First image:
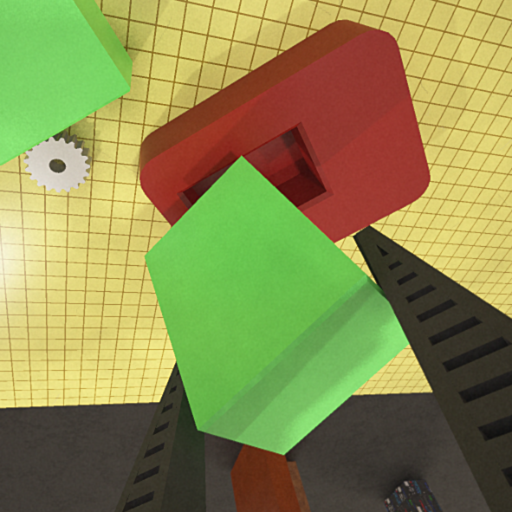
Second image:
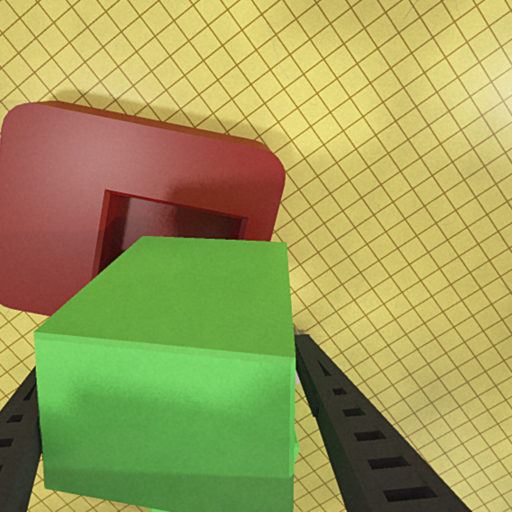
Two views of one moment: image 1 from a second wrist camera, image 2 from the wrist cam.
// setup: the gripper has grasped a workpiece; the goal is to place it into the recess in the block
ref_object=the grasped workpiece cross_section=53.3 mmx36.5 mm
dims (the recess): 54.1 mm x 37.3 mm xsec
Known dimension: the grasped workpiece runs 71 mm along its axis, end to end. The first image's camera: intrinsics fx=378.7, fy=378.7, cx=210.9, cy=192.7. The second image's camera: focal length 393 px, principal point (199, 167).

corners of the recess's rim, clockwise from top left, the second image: (109, 194), (242, 221), (223, 304), (95, 279)
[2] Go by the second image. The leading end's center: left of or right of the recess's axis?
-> right
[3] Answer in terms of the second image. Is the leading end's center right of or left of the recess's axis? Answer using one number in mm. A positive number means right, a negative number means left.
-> 19
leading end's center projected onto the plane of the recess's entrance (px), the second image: (212, 268)
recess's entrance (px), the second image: (167, 251)
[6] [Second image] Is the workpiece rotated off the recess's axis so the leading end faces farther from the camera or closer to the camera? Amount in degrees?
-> farther, 3.5°
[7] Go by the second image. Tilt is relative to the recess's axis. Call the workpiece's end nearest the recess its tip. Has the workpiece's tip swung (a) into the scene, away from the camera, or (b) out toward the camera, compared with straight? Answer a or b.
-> a
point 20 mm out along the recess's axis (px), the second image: (162, 274)
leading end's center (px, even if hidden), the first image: (221, 229)
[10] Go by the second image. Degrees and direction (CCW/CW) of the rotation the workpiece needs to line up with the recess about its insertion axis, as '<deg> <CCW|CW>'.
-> 12.6 CW
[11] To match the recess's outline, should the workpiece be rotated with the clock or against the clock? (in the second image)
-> with
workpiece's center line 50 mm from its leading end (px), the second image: (181, 368)
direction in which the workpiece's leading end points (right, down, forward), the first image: [-0.33, -0.46, 0.83]
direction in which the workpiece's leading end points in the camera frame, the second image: [0.19, -0.12, 0.97]
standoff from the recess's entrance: 14 mm
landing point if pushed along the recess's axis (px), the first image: (215, 209)
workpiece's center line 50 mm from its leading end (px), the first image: (280, 319)
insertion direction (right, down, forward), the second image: [0.02, -0.20, 0.98]
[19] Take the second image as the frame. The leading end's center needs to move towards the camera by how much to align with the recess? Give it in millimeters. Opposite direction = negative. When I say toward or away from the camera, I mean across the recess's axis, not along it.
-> 6
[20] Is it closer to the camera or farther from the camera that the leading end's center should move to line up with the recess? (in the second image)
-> closer
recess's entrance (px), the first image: (258, 194)
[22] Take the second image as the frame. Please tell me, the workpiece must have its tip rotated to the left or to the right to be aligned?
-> To the left.
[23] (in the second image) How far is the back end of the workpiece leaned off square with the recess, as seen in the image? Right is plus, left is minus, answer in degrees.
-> -10.2°
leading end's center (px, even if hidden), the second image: (213, 285)
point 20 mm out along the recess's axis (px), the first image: (271, 221)
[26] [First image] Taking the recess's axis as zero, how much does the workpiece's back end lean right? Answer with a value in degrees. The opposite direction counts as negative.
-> 10.8
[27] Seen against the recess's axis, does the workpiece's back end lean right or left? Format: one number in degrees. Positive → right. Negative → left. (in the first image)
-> 10.8
